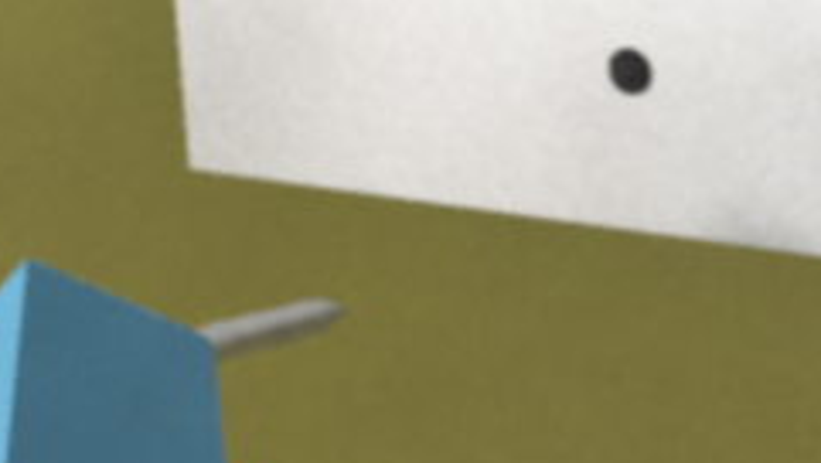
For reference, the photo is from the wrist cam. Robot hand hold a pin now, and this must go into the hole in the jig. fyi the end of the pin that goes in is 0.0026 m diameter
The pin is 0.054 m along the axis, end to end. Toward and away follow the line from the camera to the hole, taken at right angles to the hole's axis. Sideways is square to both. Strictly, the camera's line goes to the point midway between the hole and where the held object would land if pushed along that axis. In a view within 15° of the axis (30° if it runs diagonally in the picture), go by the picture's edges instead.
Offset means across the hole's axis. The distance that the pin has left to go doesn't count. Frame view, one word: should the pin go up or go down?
up
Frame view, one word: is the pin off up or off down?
down
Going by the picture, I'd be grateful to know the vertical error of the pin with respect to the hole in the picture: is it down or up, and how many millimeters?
Down, 5.4 mm
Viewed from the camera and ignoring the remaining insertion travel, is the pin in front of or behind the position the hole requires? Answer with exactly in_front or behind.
behind
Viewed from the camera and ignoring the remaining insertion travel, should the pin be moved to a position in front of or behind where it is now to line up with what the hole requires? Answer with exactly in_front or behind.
in_front
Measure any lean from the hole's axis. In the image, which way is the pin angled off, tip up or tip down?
Tip down
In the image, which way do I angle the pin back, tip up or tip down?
Tip up
